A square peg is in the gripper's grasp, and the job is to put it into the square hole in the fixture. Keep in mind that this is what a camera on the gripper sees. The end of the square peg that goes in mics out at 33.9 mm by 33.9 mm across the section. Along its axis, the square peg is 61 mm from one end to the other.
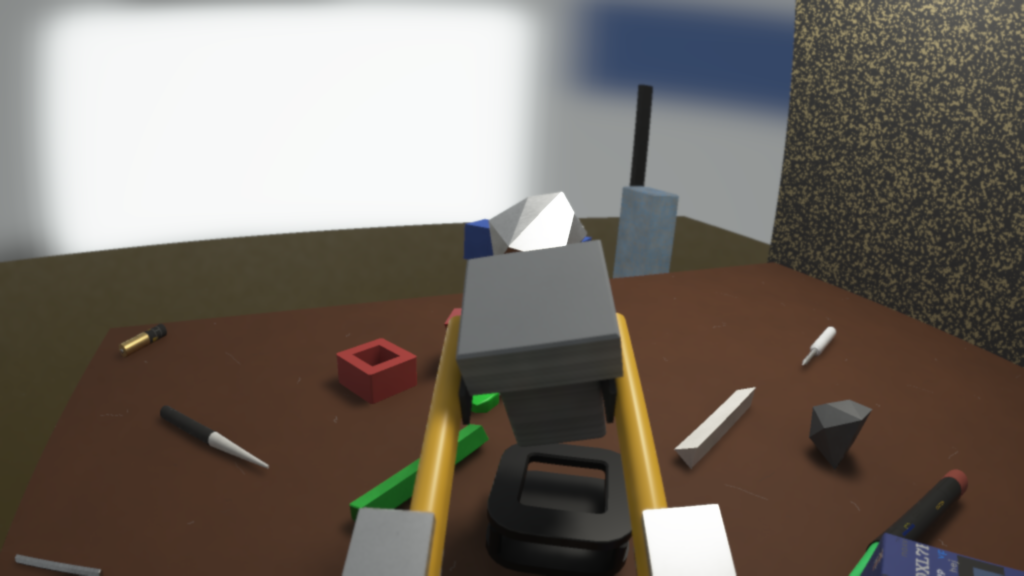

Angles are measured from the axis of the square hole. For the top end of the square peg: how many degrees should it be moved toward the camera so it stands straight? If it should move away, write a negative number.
-23°
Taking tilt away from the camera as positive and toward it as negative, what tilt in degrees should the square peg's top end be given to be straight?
+23°
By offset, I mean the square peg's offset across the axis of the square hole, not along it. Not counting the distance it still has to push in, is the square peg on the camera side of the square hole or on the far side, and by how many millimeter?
On the far side, 4.3 mm.
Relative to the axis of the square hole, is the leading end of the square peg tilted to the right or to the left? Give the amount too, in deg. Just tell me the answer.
11° right
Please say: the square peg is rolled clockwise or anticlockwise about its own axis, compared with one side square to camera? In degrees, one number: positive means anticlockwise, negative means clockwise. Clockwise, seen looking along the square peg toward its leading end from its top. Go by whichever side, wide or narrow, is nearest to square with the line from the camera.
-7
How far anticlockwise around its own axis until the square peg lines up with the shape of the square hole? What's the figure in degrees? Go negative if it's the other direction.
-7
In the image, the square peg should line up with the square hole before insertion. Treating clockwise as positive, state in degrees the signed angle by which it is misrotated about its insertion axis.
-7°
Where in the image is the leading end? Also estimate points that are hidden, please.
(559, 408)
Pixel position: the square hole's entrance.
(565, 481)
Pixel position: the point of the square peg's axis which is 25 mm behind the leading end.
(550, 367)
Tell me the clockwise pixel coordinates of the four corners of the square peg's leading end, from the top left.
(520, 383), (595, 373), (603, 436), (520, 446)
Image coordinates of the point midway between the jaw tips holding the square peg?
(537, 329)
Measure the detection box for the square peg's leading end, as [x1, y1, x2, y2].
[520, 373, 603, 446]
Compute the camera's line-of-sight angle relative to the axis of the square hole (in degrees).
51
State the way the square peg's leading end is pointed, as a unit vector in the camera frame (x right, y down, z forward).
[0.19, 0.75, 0.63]
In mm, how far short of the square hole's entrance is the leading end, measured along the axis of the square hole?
32.9 mm
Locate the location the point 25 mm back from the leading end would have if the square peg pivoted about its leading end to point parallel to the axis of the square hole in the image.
(566, 351)
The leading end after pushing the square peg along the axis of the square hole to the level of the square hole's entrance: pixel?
(551, 473)
